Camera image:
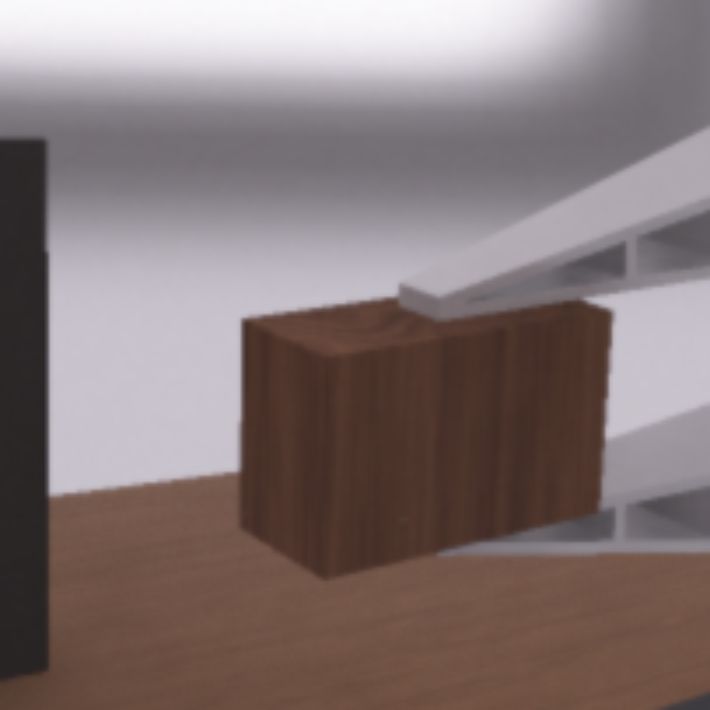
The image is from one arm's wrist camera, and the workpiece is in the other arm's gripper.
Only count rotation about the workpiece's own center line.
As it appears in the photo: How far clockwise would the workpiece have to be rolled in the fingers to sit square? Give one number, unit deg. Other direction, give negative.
0
